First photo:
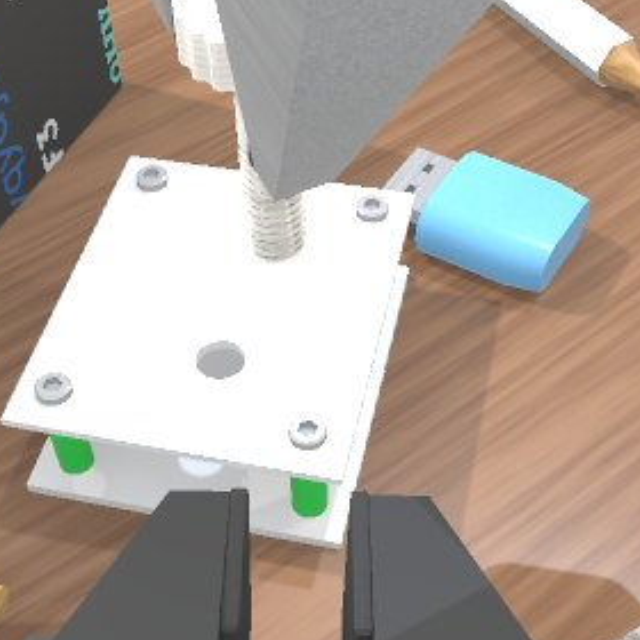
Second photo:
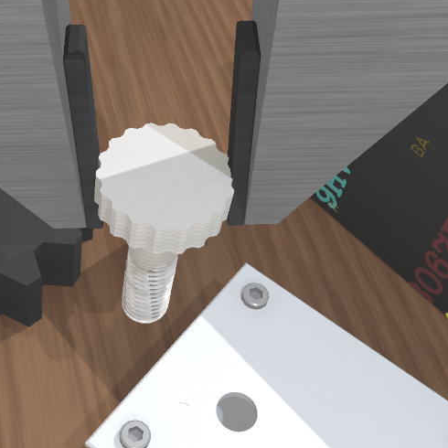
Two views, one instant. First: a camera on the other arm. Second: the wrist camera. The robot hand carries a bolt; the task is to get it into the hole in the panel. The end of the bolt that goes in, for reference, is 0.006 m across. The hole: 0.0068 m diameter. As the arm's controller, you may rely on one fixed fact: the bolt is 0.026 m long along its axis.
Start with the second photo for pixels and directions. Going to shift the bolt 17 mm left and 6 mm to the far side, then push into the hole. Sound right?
No. That move goes the wrong way. Shift the bolt 17 mm right and 6 mm to the far side. Then slide it straight in.
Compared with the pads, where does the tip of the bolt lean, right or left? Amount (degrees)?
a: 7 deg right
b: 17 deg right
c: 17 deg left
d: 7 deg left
d
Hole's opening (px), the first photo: (220, 359)
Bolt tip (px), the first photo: (276, 244)
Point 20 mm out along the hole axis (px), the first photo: (206, 246)
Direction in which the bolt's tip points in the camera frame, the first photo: [0.03, 0.57, 0.82]
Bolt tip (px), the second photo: (144, 303)
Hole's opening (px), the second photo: (236, 411)
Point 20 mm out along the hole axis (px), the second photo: (260, 353)
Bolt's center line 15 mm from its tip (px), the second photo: (155, 235)
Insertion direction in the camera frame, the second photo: [-0.10, 0.62, 0.77]
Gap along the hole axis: 35 mm
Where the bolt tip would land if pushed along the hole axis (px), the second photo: (126, 416)
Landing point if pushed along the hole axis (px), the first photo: (287, 453)
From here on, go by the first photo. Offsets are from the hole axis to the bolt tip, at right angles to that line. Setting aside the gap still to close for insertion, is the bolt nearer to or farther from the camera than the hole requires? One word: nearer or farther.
nearer
